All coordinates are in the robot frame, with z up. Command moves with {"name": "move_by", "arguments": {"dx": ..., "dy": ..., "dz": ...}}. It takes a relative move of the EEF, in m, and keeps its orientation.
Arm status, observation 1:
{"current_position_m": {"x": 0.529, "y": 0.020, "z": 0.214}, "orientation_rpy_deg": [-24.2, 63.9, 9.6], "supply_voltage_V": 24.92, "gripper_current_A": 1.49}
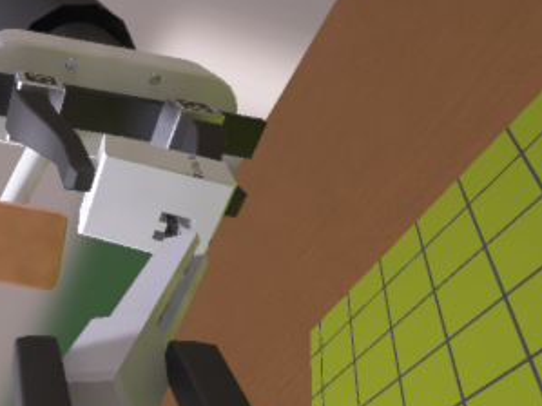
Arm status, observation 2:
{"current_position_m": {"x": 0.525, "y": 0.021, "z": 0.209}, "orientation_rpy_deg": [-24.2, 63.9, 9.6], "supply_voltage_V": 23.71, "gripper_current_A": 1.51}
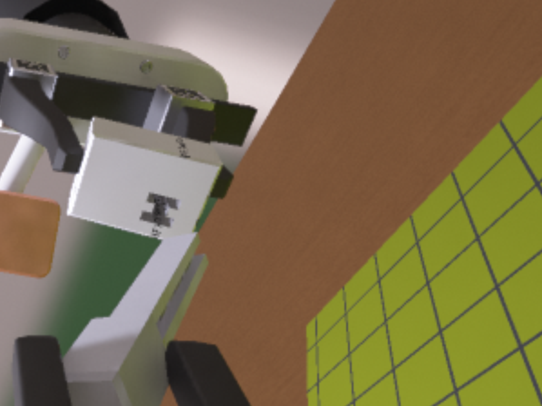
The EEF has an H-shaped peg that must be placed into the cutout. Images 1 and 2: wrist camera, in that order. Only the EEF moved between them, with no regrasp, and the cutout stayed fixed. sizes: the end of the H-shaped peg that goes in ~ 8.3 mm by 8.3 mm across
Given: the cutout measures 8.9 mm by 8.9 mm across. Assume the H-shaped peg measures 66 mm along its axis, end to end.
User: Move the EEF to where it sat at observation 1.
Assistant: {"name": "move_by", "arguments": {"dx": 0.004, "dy": -0.001, "dz": 0.005}}
